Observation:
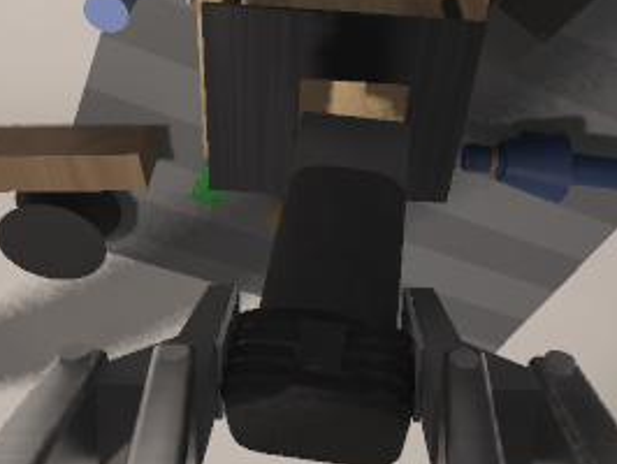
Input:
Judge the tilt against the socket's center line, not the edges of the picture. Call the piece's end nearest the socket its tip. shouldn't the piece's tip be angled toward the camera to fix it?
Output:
no

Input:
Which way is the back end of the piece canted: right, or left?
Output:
It's canted left.

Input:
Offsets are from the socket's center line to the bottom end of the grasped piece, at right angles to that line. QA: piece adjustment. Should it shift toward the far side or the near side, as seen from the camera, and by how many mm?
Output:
Far side, 5.9 mm

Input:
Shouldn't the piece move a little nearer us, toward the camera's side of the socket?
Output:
No
